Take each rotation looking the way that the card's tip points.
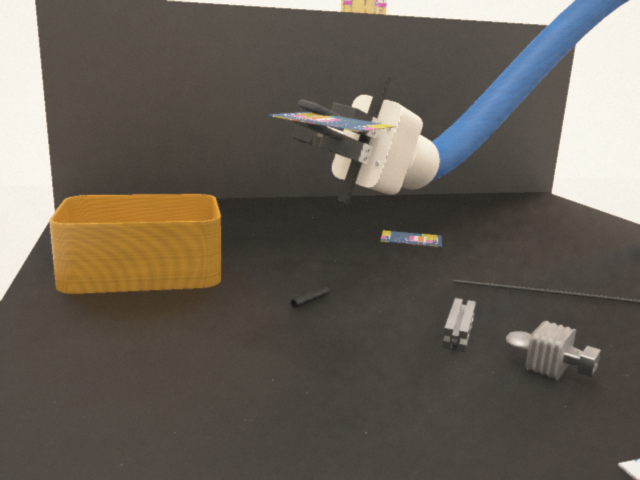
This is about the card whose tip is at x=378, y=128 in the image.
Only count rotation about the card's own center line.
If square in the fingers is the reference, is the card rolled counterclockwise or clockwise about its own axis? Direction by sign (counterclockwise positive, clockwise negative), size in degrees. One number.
-17
